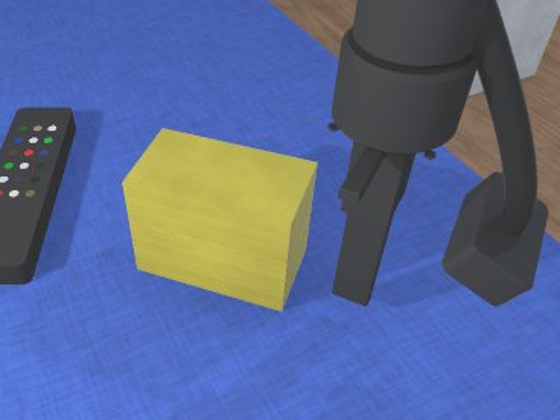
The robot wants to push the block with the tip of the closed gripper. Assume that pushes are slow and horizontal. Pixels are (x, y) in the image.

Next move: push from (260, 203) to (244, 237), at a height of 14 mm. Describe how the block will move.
It slides, and turns clockwise by about 10° (seen from above).
